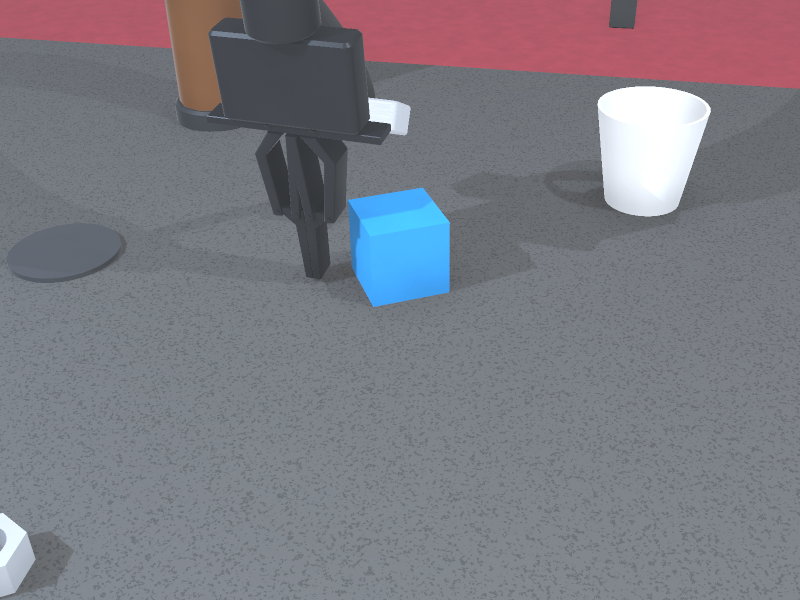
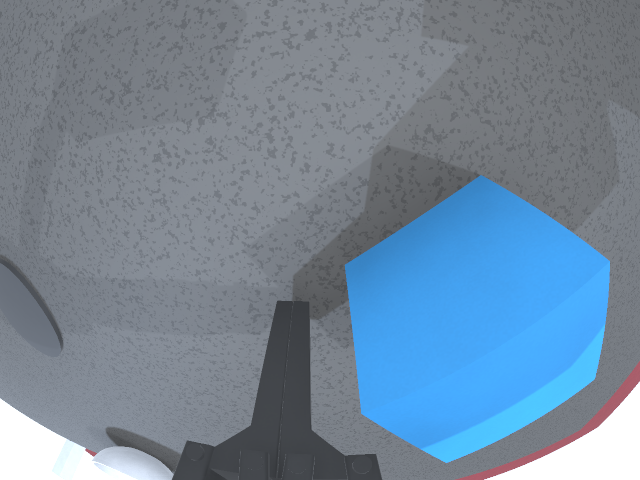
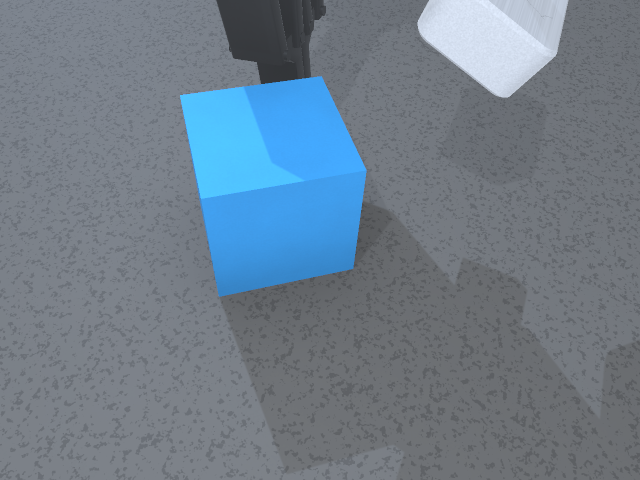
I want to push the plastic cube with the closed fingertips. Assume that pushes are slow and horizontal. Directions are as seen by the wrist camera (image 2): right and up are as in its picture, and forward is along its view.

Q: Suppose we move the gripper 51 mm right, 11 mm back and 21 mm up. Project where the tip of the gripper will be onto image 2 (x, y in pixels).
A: [434, 267]

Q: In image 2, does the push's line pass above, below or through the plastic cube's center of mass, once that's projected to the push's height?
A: Above it

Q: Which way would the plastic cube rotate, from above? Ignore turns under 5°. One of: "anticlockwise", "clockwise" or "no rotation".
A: clockwise
